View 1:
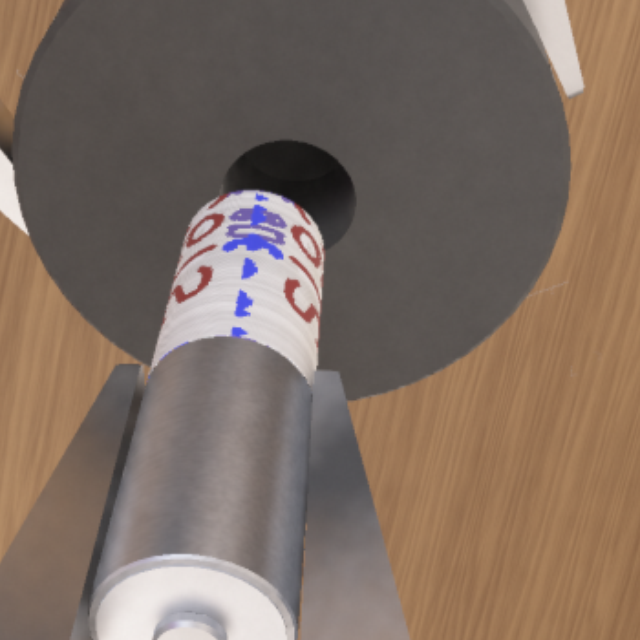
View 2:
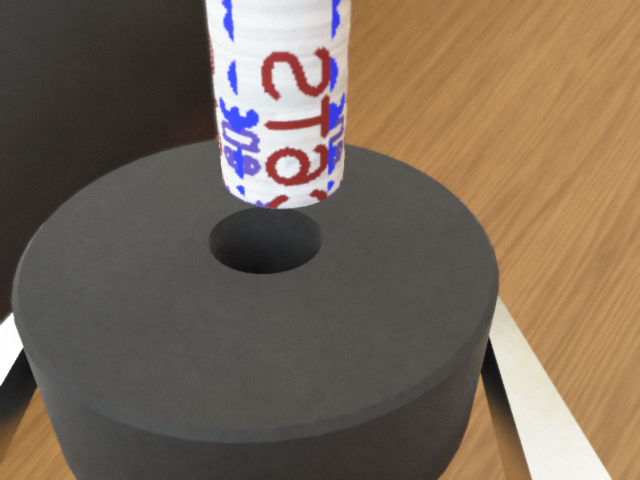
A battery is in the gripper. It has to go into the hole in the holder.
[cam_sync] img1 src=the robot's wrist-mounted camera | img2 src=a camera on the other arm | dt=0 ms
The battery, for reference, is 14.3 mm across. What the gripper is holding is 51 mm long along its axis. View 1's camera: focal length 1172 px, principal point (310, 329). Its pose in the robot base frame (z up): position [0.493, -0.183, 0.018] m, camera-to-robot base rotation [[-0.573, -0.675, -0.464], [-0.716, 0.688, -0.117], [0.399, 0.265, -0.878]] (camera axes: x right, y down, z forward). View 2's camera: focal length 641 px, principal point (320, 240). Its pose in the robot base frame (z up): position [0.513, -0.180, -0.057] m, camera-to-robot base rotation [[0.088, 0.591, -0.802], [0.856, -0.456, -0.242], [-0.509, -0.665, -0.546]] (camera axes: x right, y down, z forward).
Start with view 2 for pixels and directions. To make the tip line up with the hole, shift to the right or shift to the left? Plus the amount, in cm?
0.24 cm left

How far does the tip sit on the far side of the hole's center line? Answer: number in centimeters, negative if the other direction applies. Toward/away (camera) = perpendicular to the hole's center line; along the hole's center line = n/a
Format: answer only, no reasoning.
-0.16

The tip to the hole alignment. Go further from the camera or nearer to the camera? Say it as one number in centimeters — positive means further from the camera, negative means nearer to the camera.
0.16

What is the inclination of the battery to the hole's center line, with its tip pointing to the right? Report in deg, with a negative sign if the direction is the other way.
0

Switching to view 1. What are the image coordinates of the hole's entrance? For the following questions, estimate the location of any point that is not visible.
(288, 201)

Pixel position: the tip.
(254, 250)

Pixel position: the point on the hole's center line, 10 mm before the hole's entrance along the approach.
(283, 250)

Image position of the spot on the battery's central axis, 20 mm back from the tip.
(235, 367)

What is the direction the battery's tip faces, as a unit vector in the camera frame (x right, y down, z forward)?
[0.05, -0.57, 0.82]

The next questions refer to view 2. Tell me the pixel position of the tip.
(283, 176)

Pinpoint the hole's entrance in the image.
(266, 237)

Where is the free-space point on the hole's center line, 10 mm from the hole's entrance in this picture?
(262, 171)

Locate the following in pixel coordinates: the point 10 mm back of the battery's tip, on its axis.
(281, 99)

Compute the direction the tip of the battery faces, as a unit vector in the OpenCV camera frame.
[-0.01, 0.79, 0.61]

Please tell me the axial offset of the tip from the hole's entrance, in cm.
1.01

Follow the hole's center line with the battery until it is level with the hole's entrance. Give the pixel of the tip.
(285, 244)

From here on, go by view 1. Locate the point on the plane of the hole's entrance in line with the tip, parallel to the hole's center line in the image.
(261, 201)
